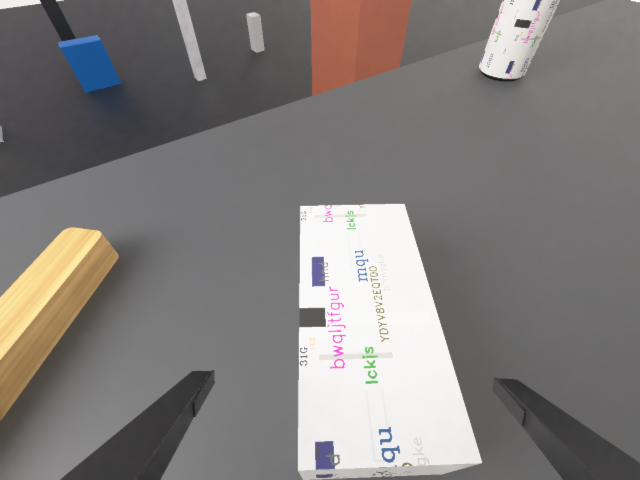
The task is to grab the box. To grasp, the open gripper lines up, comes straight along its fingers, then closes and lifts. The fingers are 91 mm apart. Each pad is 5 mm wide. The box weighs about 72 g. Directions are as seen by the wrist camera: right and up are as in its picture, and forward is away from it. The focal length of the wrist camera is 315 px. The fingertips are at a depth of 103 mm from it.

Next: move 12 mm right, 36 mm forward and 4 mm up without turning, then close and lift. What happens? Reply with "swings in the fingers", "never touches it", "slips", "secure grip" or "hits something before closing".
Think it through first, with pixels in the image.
Open fingertips: (268, 331) and (474, 336)
Their height above the table: 30 mm
Way in: clear.
The fingers overlap it by 22 mm from their tips.
Width at the pads: 58 mm
Once gripped, the pads press on it head-on.
Weight: about 72 g
Center of mass: (361, 321)
The pads can hold that.
Answer: secure grip
